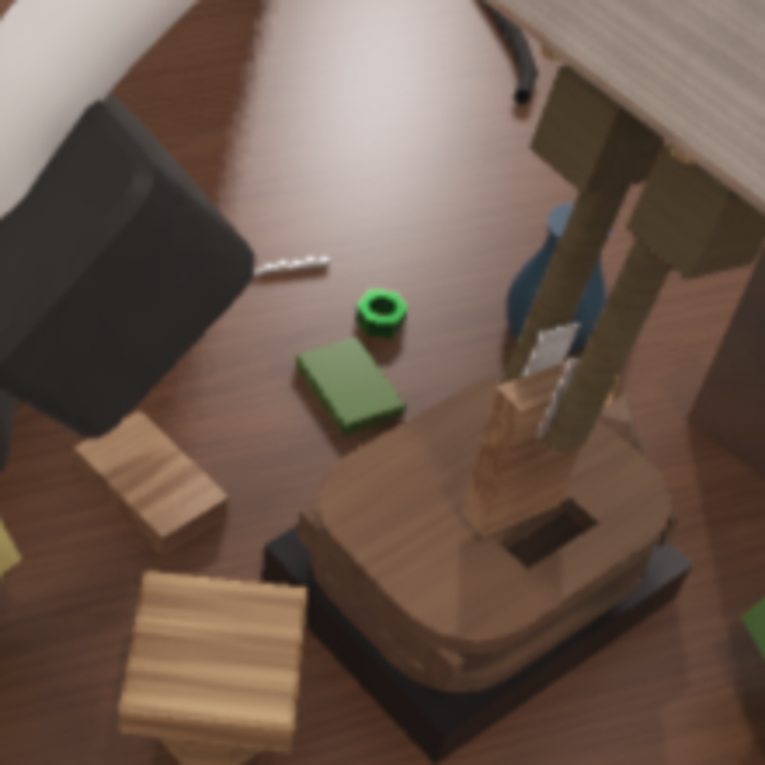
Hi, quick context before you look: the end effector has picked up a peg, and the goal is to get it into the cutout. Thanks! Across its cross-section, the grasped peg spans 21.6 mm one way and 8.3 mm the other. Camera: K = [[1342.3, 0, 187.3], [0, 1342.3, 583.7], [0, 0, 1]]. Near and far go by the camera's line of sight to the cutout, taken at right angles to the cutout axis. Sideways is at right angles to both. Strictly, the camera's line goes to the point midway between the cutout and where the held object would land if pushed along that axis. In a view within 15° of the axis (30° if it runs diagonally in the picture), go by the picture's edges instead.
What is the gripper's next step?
Swing the peg's rear end 4° towards the camera, pivoting on its leading end. Turn it 7° counterclockwise, as seen from its rear end. Move the peg 9.7 mm right and 1.1 mm towards the camera. Then guide it straight in.
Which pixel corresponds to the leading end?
(511, 508)
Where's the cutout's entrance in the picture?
(549, 532)
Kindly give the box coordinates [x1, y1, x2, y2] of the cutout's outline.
[497, 496, 600, 570]
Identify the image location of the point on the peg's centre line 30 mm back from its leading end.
(542, 412)
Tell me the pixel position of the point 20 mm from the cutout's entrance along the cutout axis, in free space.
(570, 475)
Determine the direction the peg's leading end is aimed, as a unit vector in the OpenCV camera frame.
[-0.03, 0.63, 0.78]
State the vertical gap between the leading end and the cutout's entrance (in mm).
2.8 mm
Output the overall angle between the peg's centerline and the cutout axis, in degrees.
4°
